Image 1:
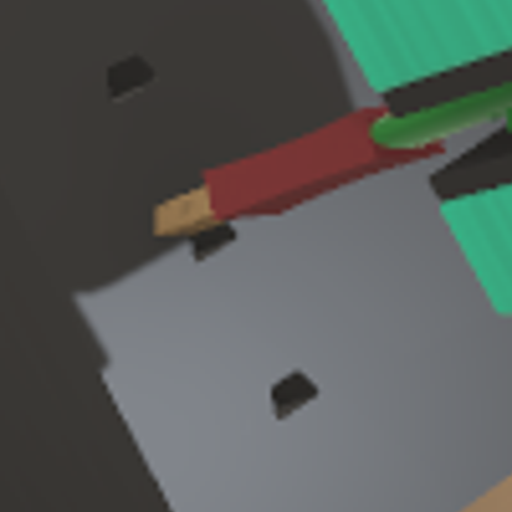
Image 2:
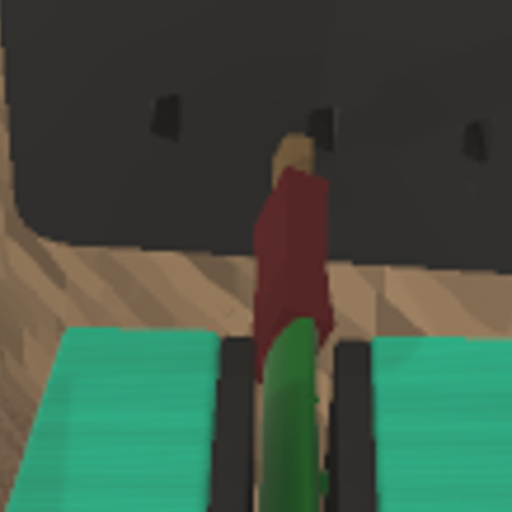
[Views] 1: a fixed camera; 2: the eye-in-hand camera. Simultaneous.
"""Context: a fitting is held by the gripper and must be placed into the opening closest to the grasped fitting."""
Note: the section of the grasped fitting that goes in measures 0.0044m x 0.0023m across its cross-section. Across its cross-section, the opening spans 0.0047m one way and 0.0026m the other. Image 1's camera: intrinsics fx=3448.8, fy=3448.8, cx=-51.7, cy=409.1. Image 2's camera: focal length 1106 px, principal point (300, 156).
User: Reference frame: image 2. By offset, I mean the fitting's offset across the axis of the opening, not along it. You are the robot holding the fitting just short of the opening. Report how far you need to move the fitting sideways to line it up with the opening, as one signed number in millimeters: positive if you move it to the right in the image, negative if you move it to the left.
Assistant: +2.7 mm

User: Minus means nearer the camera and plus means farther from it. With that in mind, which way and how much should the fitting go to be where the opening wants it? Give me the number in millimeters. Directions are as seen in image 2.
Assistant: -2.3 mm

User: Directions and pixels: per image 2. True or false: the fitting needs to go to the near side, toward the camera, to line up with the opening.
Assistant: True

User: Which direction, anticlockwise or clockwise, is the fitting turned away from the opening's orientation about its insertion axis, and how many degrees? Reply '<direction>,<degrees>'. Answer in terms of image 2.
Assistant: clockwise,19

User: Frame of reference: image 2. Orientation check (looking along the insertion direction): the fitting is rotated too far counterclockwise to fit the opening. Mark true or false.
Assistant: False

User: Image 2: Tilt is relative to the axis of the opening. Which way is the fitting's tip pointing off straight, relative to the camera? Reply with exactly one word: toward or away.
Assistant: away
